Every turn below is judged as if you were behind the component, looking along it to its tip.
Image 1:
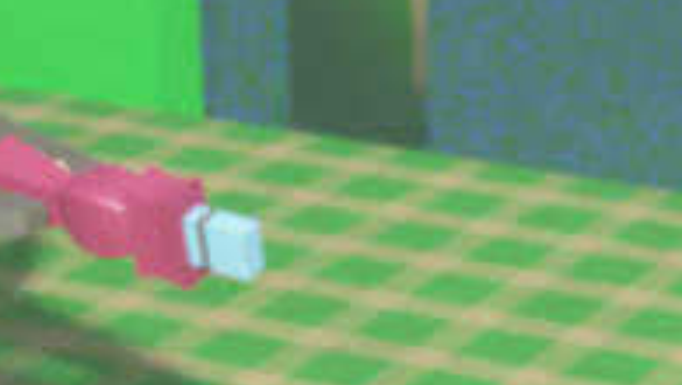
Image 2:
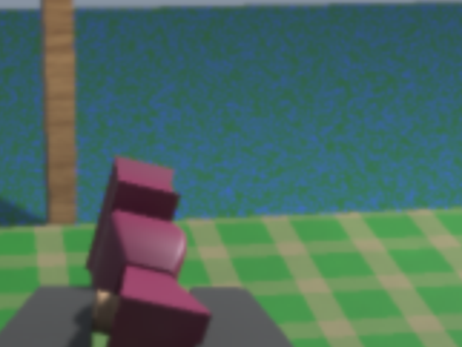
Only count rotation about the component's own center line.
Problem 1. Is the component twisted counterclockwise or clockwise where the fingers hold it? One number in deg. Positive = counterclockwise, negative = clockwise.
-15
